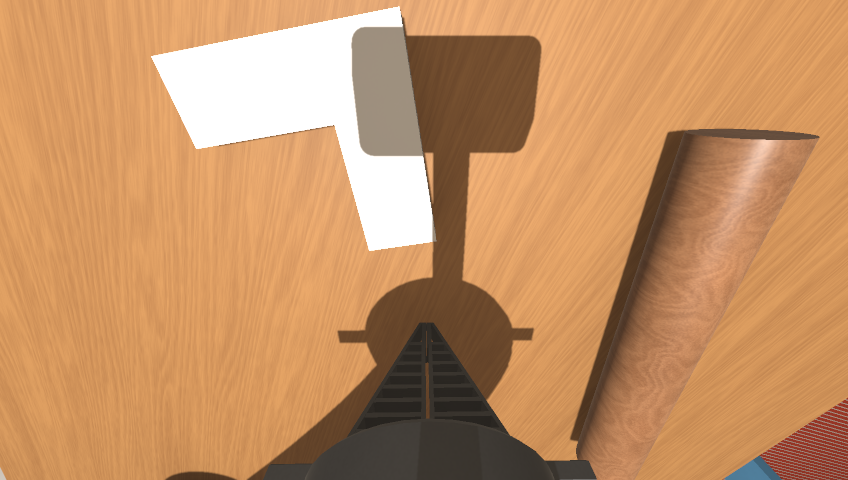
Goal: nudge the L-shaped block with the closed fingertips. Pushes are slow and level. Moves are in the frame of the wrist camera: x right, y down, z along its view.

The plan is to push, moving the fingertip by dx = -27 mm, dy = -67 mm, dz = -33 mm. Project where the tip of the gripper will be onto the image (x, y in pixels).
(363, 194)

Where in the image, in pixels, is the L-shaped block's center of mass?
(335, 126)

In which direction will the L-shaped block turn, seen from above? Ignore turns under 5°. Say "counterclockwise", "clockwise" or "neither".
neither
